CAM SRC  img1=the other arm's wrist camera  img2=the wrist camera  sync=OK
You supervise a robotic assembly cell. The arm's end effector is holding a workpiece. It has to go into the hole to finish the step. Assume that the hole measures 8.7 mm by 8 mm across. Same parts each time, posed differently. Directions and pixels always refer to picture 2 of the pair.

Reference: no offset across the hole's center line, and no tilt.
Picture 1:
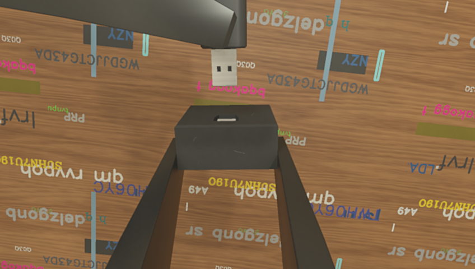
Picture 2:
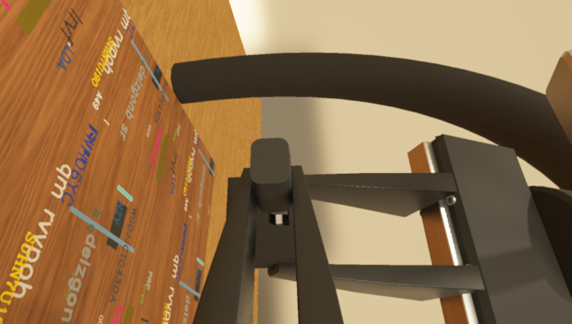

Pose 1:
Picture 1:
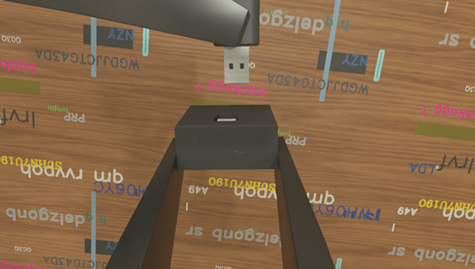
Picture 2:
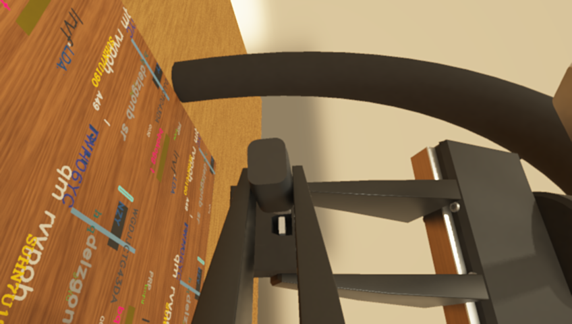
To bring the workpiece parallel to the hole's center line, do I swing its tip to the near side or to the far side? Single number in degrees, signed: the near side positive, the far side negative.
-1
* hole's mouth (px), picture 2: (281, 224)
